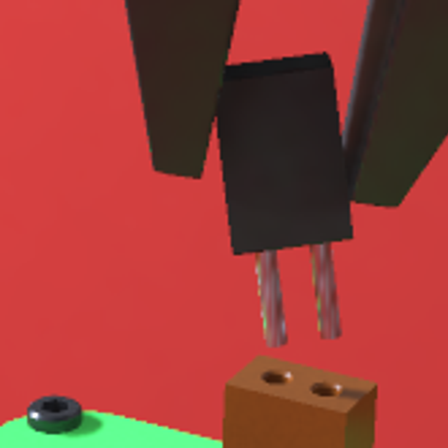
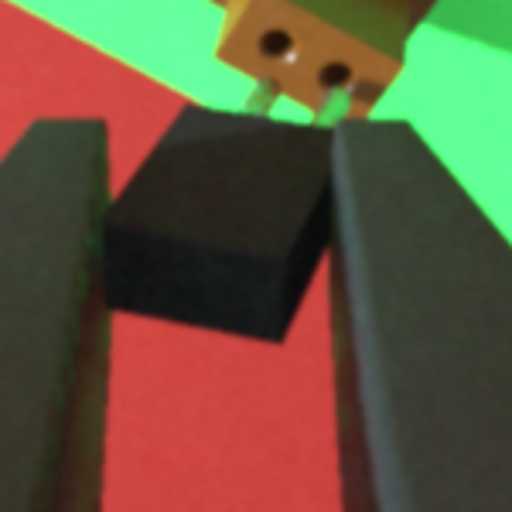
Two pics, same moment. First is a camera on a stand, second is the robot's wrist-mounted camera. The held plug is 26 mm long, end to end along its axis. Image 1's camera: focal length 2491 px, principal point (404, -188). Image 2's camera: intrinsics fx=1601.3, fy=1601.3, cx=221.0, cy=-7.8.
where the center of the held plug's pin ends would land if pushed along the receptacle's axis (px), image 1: (301, 383)
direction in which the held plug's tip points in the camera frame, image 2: [0.29, -0.36, 0.89]
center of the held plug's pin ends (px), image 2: (302, 94)
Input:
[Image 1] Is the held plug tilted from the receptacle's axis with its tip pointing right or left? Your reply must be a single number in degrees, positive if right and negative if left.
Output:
10
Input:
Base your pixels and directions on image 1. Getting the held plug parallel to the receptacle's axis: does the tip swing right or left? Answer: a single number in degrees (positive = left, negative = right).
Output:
10
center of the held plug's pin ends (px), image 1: (304, 339)
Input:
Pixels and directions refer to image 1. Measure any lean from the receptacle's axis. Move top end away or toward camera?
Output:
toward
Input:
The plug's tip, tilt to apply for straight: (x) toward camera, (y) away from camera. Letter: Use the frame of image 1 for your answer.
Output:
y
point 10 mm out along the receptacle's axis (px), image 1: (307, 283)
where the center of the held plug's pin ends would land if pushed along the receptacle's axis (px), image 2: (308, 62)
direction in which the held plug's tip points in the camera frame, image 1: [0.11, 0.99, 0.11]
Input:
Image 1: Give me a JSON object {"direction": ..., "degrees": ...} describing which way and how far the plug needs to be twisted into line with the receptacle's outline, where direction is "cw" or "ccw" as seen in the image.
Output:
{"direction": "cw", "degrees": 28}
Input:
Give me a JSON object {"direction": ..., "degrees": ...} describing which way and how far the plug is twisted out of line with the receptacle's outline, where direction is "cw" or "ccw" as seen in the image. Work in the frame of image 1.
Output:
{"direction": "ccw", "degrees": 28}
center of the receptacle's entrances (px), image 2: (308, 62)
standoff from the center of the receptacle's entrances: 4.4 mm
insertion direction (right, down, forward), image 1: [-0.06, 0.98, 0.21]
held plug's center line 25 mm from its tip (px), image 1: (272, 77)
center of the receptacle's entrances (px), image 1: (301, 383)
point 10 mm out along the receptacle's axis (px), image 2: (295, 138)
